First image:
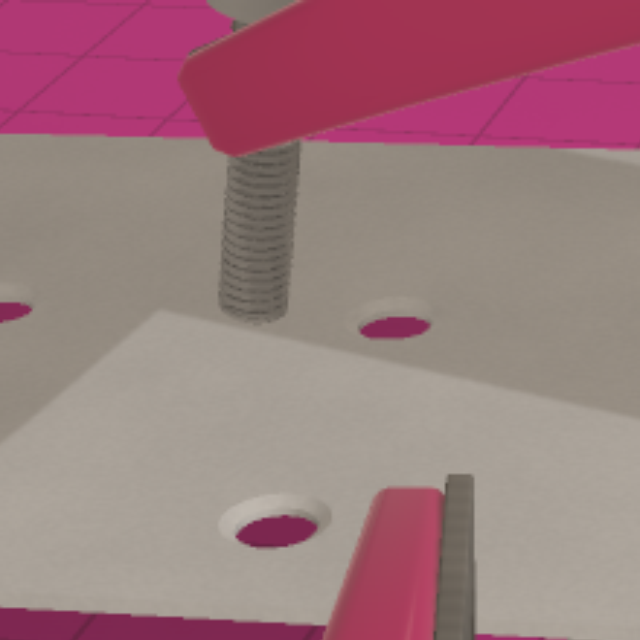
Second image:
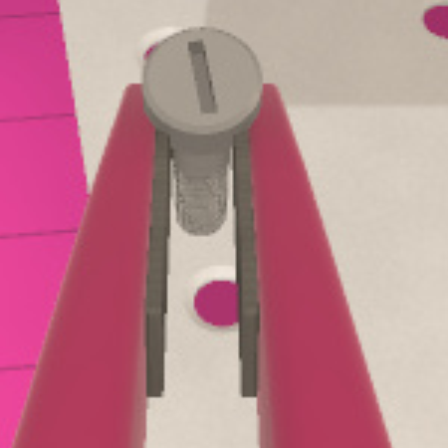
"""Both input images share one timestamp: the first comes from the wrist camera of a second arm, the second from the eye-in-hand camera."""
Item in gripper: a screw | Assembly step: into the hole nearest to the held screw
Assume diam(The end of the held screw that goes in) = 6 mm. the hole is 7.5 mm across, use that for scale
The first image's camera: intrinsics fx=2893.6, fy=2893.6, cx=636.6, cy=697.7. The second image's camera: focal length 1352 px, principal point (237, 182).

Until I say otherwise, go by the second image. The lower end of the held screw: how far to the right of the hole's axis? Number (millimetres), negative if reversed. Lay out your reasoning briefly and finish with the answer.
Lower end at (201, 214), hole at (222, 298)
Gap along the axis ≈ 22.1 mm
Pushed straight in, it lands at (201, 311)
Its miss has a component of 20.9 px to the left
Scale that way ≈ 7.75 px/mm
Offset = 20.9 / 7.75 = 2.7 mm
So: -2.7
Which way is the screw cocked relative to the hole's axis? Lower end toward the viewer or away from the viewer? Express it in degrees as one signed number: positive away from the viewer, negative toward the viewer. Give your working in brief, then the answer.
Lower end at (201, 214)
30 mm back along its center line: (202, 90)
If it were straight, that would be at (200, 39)
The difference has a component of 46.7 px toward the viewer
At about 7.88 px/mm, that's 46.7 / 7.88 = 5.9 mm
Its back end leans asin(5.9 / 30) = 11° that way, so its lower end points away from the viewer
So: +11
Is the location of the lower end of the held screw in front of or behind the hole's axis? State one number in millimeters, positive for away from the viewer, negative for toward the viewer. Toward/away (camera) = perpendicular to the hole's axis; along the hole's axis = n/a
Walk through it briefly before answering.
The second image: lower end at (201, 214), hole at (222, 298)
The first image: lower end at (252, 307), hole at (275, 520)
Let g be the gap along the axis, d the offset away from the second image's camera, and s the offset to the right in the second image
s ≈ -2.7 mm
In the second image it looks 9.7 mm out along the axis: 0.51 g + 0.86 d + 0.01 s = 9.7
In the first image it looks 17.9 mm out along the axis: 0.88 g + 0.24 d + 0.4 s = 17.9
Solving: g = 22.0 mm, d = -1.8 mm
So: -1.8
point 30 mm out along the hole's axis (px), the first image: (236, 205)
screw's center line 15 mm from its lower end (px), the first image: (265, 144)
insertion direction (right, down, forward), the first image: [0.04, 0.85, 0.53]
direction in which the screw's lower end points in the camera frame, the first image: [-0.14, 0.80, 0.58]
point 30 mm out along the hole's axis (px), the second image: (225, 159)
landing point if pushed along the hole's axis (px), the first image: (281, 537)
